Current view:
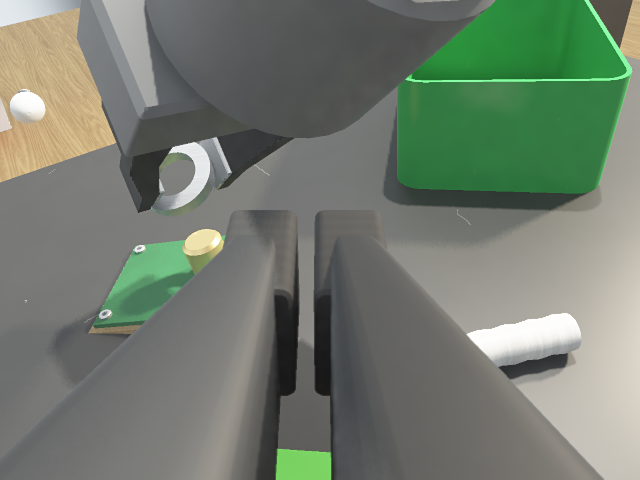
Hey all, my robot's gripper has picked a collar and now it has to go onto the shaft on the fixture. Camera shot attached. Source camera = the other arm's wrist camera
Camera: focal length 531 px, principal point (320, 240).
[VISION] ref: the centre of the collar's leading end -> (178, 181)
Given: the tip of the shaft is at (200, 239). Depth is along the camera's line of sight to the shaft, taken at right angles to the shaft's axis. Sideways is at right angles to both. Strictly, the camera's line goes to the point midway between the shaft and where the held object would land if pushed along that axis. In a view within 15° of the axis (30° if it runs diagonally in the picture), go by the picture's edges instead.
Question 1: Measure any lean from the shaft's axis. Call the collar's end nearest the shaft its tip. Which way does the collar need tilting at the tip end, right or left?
Left

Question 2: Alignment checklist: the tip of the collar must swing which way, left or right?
left

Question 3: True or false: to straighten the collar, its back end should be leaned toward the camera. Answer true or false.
false

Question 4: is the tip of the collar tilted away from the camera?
yes

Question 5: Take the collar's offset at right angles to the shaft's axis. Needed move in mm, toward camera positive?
1.9 mm

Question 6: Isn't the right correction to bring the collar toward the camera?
Yes
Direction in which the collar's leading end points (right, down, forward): [0.19, 0.37, 0.91]

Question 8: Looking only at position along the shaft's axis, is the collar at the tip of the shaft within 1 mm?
No
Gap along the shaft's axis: 34.0 mm
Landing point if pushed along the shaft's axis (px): (203, 235)
